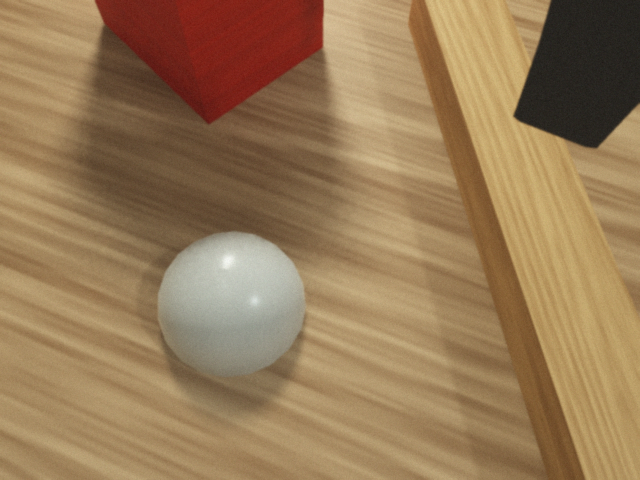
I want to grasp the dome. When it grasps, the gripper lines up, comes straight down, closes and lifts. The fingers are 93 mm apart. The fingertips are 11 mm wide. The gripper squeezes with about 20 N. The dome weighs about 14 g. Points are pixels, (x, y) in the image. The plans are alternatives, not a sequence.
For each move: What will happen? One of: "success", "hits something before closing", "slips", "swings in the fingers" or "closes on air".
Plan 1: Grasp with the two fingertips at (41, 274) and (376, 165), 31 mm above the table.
closes on air
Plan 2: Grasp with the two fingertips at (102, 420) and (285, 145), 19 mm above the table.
slips
